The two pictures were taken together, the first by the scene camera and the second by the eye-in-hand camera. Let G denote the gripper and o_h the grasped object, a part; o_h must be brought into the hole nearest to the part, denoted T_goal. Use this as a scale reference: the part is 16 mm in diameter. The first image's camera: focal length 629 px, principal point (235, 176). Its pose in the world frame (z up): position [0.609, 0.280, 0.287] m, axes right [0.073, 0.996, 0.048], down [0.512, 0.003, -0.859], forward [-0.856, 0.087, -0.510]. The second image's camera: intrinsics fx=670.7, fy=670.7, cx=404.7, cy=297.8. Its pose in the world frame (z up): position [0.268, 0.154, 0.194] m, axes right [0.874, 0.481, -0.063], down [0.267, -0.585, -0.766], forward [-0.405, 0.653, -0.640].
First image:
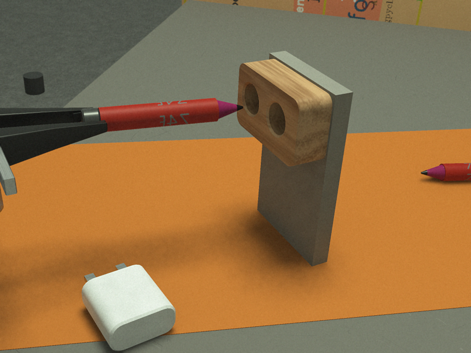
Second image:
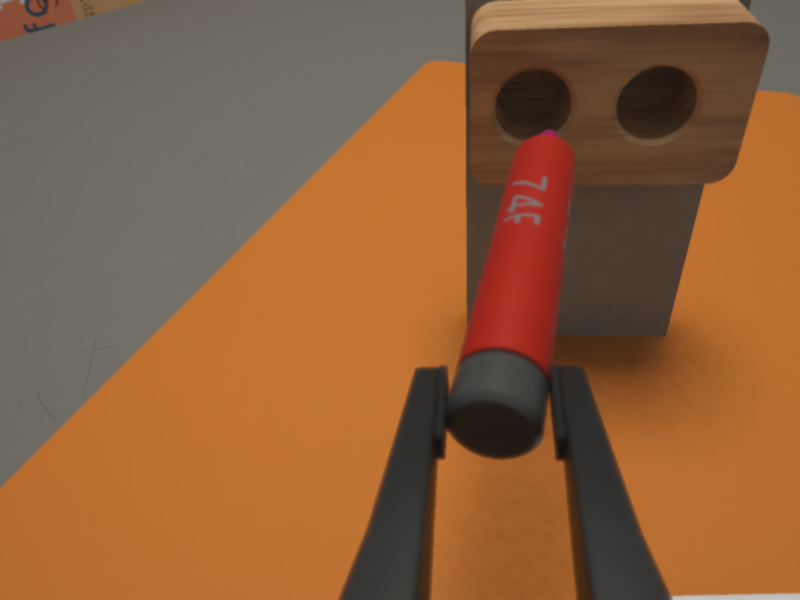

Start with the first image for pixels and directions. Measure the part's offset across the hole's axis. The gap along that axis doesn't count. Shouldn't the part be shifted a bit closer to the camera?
No
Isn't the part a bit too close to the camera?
Yes
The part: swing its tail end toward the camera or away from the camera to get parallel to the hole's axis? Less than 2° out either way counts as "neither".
toward
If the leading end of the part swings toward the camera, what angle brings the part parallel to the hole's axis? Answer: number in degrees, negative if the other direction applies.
-8
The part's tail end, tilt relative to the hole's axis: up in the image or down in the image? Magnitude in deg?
up, 5°
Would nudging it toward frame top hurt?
No
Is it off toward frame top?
No
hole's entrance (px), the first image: (250, 99)
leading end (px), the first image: (242, 107)
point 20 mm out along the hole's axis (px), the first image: (224, 103)
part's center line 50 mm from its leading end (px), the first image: (171, 113)
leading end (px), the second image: (550, 129)
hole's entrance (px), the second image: (533, 108)
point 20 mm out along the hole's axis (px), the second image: (537, 141)
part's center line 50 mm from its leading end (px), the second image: (531, 229)
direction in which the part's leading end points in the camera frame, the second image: [0.25, -0.63, 0.74]
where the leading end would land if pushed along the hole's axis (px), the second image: (548, 117)
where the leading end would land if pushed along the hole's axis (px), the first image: (253, 105)
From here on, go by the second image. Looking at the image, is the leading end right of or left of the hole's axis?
right
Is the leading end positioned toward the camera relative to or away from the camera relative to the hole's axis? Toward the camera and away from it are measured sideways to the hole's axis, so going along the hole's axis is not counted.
away
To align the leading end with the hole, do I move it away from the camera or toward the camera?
toward
